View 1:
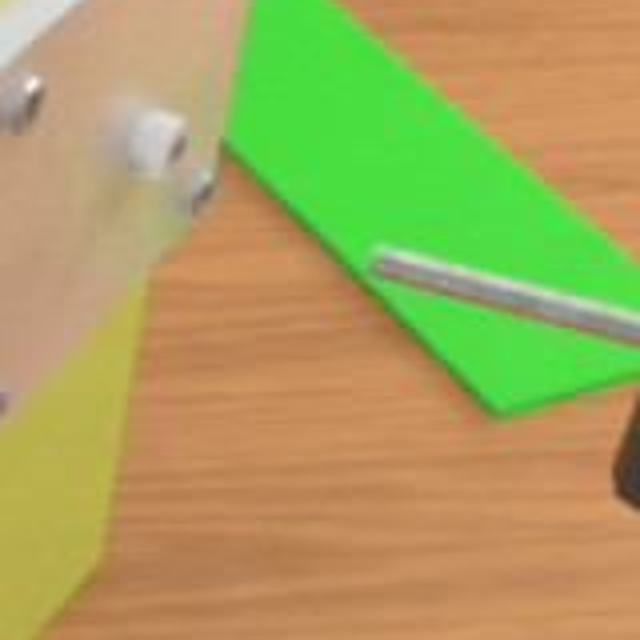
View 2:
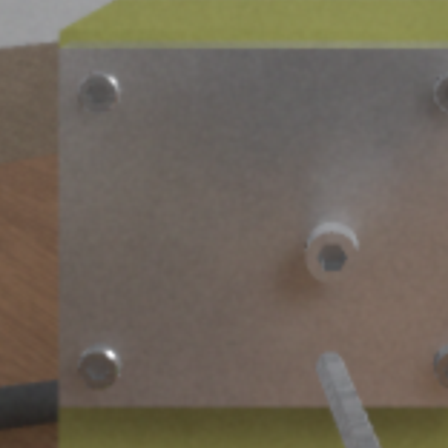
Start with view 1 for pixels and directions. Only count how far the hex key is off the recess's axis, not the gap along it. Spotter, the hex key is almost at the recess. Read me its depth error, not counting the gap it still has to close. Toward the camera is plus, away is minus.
-2.2 mm
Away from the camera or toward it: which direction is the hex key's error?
Away from the camera.
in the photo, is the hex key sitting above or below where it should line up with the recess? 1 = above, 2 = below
2
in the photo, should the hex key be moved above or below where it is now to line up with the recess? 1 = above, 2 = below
1
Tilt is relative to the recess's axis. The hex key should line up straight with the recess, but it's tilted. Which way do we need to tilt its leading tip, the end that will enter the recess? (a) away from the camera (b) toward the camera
a
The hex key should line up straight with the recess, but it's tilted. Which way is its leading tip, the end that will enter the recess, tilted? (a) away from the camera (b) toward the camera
b
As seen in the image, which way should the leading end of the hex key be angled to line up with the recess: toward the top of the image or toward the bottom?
top
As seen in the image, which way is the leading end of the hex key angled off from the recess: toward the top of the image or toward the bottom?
bottom
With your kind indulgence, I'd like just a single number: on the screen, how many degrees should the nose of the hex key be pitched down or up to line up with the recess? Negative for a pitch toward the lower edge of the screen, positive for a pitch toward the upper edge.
+6°
